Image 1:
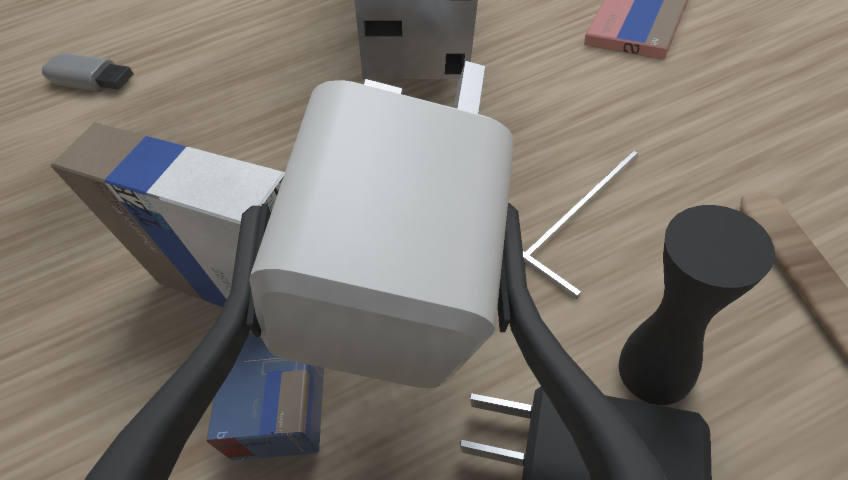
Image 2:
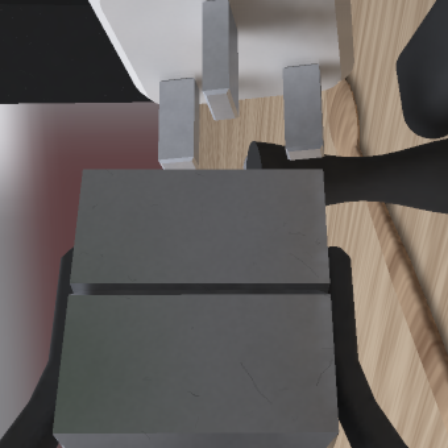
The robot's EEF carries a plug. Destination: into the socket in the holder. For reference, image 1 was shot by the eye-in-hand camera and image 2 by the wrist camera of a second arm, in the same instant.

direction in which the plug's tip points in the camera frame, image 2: [0.02, 0.96, -0.28]
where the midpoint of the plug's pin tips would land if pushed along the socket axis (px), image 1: (415, 39)
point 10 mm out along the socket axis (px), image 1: (416, 60)
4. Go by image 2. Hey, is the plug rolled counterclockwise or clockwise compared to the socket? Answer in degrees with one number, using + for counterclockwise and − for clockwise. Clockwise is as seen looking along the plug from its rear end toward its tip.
-10
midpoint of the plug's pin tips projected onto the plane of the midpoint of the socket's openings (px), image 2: (230, 224)
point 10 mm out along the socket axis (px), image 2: (208, 171)
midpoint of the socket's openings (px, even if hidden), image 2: (207, 225)
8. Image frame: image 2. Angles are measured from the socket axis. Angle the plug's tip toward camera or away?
toward
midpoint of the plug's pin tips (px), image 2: (230, 132)
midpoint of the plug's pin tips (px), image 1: (416, 97)
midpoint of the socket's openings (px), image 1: (416, 28)
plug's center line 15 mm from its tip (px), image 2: (229, 51)
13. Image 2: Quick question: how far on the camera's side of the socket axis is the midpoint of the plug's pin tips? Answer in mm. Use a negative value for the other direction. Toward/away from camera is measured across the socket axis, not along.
0
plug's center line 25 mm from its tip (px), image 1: (396, 190)
